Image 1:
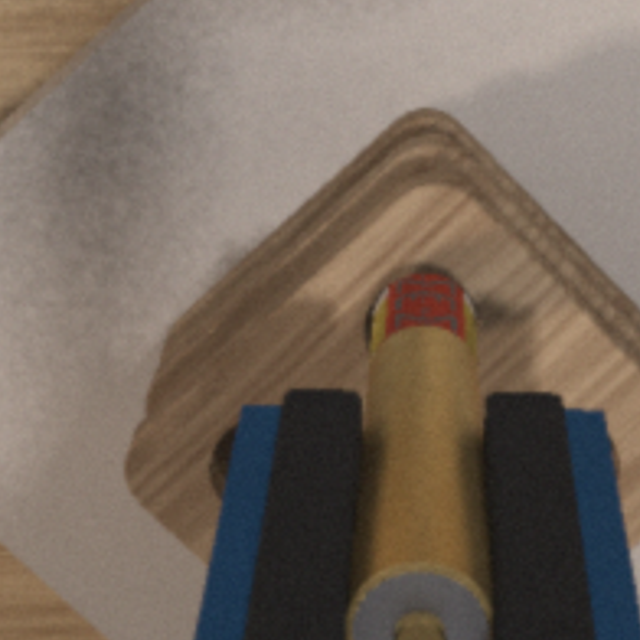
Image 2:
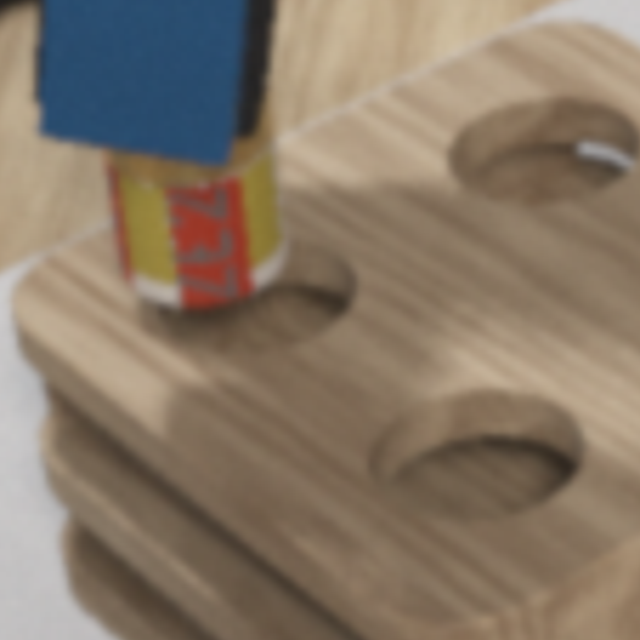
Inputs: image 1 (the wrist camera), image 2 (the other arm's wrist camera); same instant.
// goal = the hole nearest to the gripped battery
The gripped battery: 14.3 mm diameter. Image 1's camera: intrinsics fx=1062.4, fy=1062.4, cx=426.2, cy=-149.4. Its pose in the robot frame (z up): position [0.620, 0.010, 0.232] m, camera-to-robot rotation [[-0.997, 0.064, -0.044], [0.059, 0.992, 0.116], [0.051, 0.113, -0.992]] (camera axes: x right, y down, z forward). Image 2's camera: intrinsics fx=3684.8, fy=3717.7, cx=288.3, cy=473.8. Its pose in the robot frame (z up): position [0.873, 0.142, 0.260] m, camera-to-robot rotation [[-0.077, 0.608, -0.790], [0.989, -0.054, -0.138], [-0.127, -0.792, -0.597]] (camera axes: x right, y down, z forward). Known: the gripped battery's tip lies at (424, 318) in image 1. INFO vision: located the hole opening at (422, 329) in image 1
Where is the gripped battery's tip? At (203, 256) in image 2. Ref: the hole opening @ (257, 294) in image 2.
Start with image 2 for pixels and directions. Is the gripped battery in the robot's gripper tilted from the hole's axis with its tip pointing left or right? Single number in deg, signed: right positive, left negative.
-2
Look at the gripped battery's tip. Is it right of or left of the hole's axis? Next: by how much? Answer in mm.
3.9 mm left
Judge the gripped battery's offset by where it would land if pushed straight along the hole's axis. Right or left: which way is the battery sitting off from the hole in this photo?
left
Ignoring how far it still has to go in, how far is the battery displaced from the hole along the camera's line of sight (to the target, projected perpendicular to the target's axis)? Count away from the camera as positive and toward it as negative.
+1.0 mm
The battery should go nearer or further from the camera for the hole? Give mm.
Nearer, 1.0 mm.
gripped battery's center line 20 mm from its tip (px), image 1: (423, 415)
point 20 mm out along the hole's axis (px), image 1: (430, 418)
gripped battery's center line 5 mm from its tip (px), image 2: (197, 208)
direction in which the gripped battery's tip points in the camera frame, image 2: [0.09, 0.76, 0.65]
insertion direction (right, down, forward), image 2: [0.13, 0.79, 0.60]
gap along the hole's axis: 4.0 mm
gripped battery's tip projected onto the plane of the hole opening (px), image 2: (210, 295)
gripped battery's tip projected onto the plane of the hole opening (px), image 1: (423, 303)
